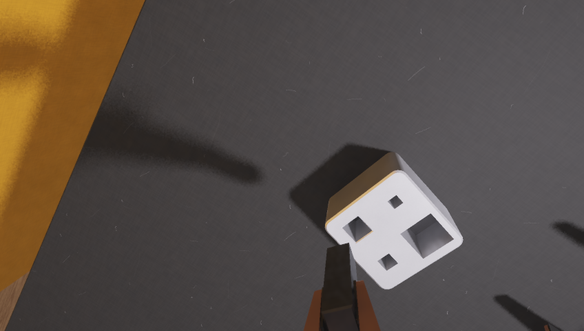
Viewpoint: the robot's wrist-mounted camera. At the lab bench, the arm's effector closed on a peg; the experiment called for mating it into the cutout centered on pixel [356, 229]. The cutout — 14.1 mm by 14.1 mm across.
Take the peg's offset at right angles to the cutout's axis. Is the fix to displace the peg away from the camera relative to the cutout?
Yes
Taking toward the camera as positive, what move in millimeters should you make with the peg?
-9 mm
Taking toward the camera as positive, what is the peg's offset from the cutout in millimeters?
9 mm
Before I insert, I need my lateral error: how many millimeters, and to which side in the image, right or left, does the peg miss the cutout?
9 mm, left
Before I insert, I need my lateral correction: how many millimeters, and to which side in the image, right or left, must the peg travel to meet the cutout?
9 mm, right
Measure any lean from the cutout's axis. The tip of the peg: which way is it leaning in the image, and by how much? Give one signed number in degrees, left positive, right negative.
2°
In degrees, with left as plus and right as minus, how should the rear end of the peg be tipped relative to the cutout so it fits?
+2°
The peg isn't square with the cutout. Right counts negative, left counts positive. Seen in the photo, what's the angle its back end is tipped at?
-2°
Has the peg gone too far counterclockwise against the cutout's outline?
No
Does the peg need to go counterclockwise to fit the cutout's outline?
Yes
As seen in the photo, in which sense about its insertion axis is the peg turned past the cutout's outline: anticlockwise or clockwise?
clockwise
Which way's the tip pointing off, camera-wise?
Away from the camera.
